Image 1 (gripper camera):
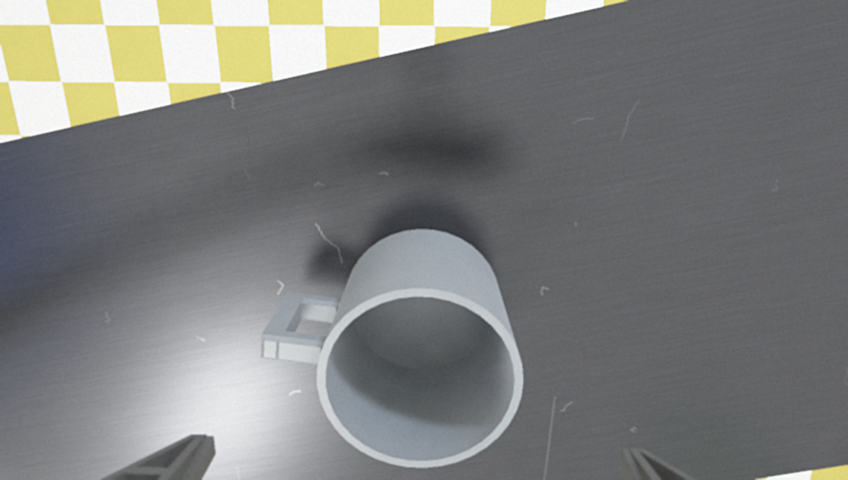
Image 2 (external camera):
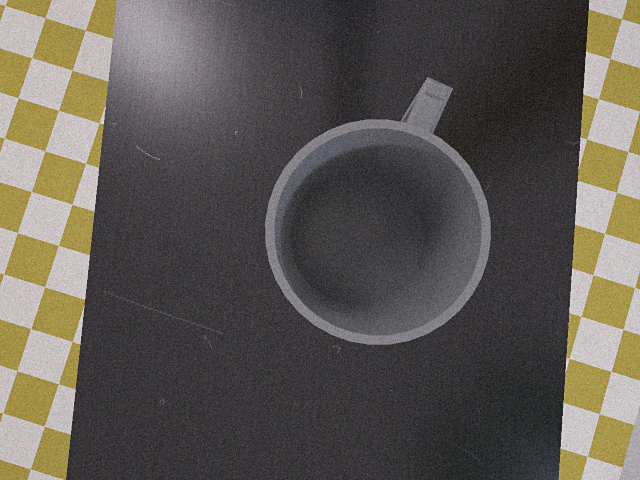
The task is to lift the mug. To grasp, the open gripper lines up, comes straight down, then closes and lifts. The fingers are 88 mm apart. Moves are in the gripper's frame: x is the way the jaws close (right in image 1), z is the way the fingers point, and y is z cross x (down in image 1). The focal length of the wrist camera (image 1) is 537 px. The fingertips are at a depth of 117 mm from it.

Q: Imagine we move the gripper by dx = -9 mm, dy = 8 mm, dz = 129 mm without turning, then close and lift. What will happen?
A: It slips out as the fingers close.

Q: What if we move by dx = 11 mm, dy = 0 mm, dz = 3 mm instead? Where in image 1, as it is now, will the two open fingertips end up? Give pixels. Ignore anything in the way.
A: [270, 437] and [665, 451]

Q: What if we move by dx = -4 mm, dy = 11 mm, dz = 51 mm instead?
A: [266, 363] and [545, 372]

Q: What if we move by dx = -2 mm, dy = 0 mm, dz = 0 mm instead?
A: [205, 443] and [608, 457]

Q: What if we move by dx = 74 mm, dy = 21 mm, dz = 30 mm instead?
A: [522, 443] and [834, 454]

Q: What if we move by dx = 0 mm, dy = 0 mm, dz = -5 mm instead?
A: [207, 459] and [626, 474]
